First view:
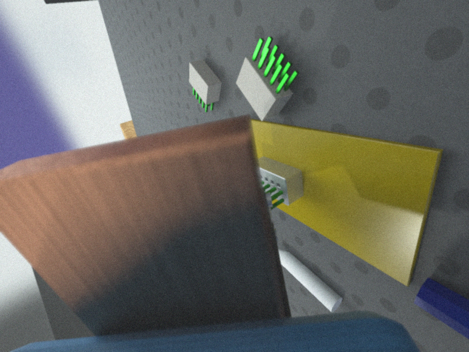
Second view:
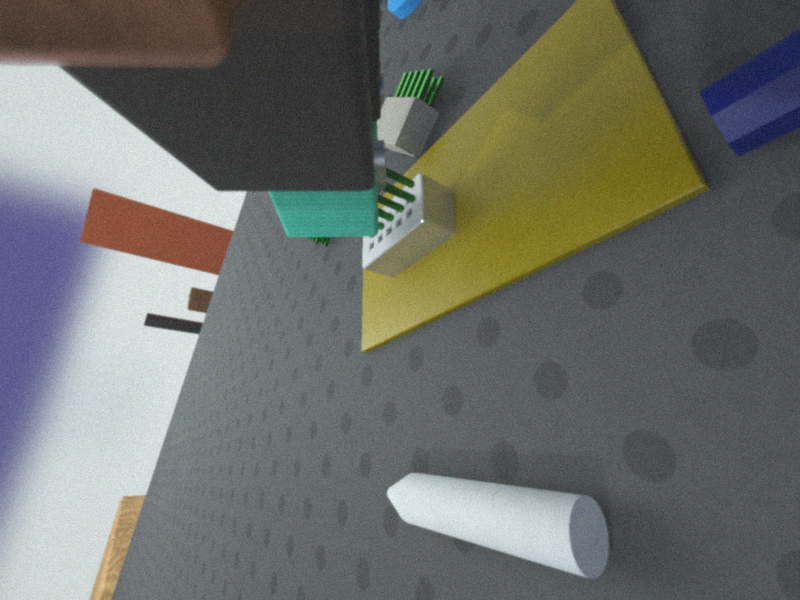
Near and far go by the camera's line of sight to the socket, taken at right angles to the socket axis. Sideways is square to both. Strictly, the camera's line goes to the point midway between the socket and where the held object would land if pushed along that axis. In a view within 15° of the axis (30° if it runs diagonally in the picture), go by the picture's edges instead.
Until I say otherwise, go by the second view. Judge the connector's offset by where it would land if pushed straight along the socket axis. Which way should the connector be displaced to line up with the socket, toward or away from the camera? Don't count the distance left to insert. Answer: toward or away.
away
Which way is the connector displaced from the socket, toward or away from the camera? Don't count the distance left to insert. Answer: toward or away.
toward
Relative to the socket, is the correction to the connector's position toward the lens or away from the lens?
Away from the lens
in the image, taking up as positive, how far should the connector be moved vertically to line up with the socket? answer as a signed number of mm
-4 mm
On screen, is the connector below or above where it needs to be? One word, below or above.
above
